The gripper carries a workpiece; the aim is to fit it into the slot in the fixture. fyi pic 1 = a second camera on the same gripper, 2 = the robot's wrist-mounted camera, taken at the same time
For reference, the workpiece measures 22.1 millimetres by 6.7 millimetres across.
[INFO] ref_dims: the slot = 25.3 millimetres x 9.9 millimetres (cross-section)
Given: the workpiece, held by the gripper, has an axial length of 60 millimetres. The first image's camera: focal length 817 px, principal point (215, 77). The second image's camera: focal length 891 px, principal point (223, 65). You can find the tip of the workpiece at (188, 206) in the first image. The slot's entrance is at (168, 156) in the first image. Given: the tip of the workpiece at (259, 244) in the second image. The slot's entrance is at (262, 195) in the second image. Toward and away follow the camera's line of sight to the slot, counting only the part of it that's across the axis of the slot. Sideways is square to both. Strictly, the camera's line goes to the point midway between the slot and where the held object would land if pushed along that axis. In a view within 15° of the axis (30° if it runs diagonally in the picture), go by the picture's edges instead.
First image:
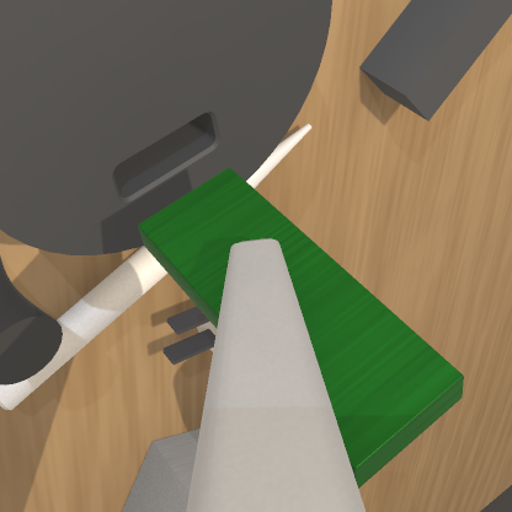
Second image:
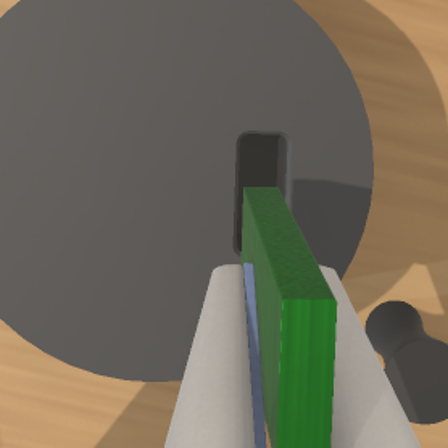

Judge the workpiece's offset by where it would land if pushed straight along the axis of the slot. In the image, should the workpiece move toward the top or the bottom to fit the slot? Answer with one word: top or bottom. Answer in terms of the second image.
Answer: top
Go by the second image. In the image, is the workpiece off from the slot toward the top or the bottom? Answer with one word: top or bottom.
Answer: bottom
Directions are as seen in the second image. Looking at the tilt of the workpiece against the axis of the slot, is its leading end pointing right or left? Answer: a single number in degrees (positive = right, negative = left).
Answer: -1
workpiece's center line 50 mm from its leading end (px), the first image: (365, 385)
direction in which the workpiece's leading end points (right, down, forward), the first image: [-0.57, -0.45, 0.68]
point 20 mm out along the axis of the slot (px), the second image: (271, 220)
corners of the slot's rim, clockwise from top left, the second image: (240, 134), (288, 135), (283, 255), (236, 254)
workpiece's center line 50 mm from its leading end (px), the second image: (295, 354)
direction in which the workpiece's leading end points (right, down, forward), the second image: [-0.06, -0.09, 0.99]
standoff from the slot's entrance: 16.4 mm
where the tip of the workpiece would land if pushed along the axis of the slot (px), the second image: (252, 221)
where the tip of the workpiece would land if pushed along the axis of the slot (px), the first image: (144, 163)
